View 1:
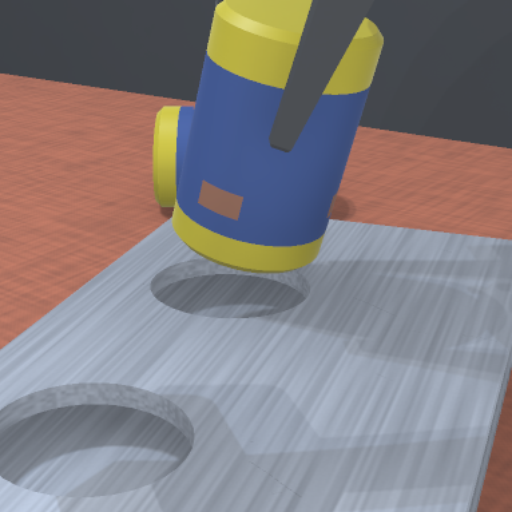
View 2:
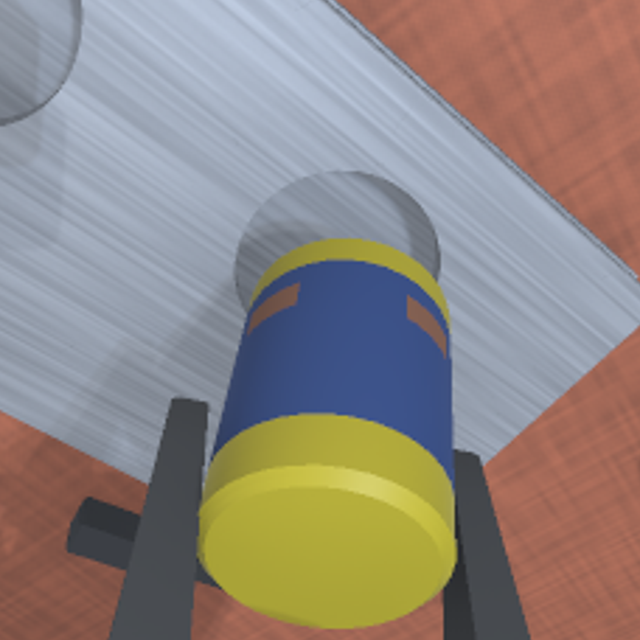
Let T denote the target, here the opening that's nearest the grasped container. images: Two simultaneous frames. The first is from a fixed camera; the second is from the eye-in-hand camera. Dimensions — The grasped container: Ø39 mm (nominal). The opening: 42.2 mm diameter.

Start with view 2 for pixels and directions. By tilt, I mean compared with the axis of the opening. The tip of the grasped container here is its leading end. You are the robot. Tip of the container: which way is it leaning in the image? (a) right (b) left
a
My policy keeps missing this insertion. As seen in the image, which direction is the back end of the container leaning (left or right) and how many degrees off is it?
Left, 11 degrees
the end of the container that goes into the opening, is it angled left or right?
right
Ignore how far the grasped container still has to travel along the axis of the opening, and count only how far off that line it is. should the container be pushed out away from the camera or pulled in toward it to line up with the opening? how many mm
pulled in toward the camera, 4.1 mm
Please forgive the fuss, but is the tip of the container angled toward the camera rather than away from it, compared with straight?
Yes
